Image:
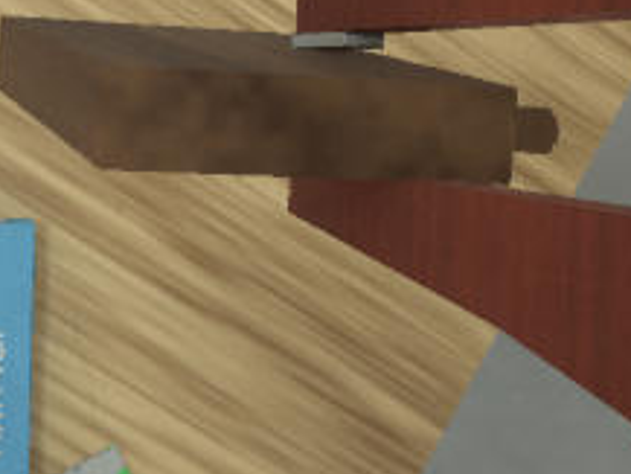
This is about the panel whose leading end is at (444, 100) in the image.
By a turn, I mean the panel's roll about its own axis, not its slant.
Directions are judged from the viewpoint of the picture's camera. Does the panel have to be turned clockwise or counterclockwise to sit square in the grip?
counterclockwise
